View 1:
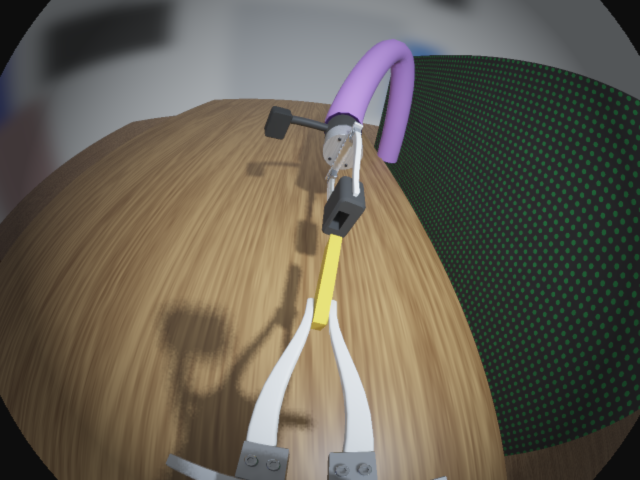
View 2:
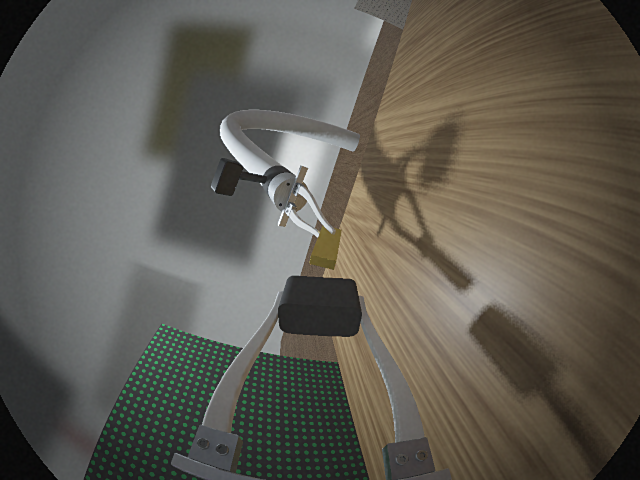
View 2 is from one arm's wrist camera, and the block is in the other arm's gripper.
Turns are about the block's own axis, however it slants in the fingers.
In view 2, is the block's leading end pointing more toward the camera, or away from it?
toward
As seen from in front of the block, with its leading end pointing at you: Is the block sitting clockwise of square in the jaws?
no
